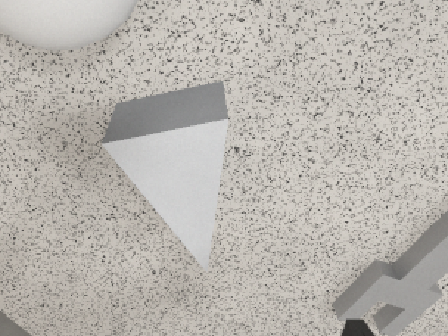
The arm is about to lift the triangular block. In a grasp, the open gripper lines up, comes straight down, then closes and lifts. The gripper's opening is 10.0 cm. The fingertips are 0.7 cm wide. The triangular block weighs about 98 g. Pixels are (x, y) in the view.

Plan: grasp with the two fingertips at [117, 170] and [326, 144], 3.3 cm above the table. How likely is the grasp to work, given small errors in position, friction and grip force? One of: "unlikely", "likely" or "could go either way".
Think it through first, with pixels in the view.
Way in: clear.
The fingers overlap it by 0.8 cm from their tips.
Width at the pads: 4.5 cm
Once gripped, the pads press on it about 15° from head-on.
Weight: about 98 g
Center of mass: [181, 161], 0.8 cm horizontally from the middle of where it's gripped
The pads can hold that.
Answer: likely
